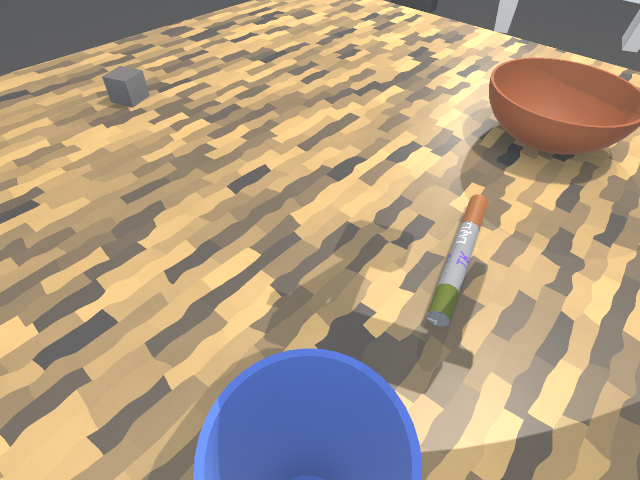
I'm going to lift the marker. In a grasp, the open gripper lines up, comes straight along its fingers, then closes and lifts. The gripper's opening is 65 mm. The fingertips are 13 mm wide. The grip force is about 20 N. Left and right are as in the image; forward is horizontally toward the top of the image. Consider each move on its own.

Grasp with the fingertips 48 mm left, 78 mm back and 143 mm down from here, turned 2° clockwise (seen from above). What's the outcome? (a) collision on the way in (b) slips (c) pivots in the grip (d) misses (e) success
b

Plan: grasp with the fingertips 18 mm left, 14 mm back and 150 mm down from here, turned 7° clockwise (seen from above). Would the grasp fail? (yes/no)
no

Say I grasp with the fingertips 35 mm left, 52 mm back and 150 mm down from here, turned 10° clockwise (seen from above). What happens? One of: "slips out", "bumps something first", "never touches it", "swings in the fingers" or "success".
success

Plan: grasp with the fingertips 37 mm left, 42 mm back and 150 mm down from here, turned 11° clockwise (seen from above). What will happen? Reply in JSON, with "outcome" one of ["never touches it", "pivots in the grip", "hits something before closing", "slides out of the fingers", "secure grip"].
{"outcome": "secure grip"}

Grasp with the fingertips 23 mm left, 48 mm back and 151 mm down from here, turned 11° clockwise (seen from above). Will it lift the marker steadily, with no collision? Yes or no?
Yes

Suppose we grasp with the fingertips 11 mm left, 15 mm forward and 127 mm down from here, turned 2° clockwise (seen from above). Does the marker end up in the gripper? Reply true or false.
false
